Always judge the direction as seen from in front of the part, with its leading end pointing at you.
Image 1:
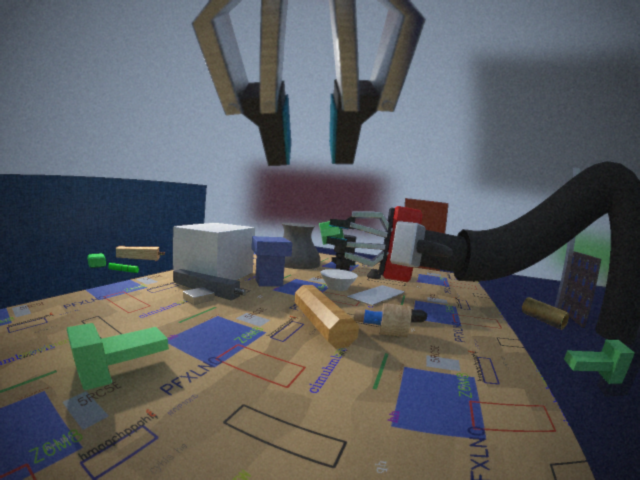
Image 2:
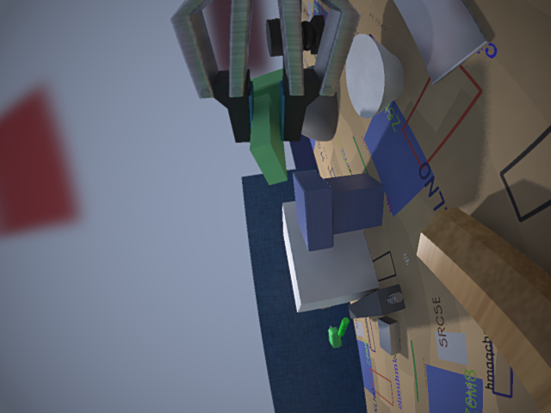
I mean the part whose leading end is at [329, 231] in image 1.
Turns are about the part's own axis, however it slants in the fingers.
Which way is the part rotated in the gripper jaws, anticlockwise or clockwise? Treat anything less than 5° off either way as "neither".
anticlockwise
